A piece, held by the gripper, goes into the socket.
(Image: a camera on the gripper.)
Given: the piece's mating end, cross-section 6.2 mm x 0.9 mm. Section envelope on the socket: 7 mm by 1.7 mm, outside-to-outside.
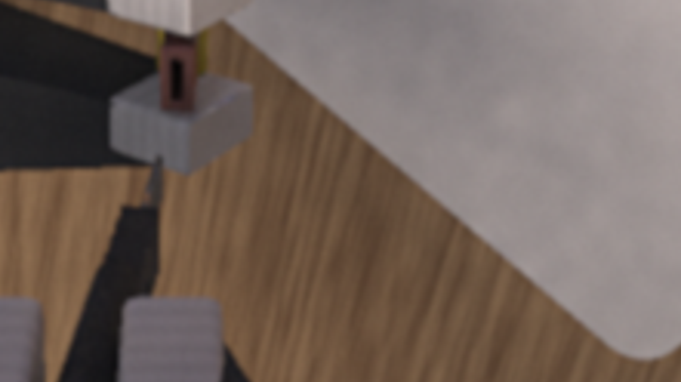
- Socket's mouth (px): [177, 80]
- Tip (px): [159, 176]
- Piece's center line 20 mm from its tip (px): [133, 263]
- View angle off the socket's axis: 24°
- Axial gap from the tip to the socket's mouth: 27.3 mm
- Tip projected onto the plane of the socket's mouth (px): [172, 86]
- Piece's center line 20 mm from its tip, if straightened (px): [147, 263]

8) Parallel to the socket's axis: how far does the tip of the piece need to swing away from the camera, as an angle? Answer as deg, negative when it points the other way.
+1

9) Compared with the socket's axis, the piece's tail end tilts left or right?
Left

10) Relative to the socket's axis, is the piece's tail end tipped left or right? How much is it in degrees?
Left, 4°

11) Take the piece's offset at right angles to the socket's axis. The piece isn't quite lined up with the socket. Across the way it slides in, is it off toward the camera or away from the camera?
away

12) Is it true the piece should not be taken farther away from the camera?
Yes

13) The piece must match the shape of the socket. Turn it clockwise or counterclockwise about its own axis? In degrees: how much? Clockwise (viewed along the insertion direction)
0°

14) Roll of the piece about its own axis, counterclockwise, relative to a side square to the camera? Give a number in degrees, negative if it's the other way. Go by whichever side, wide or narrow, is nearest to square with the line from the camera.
+15
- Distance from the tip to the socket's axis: 1.2 mm
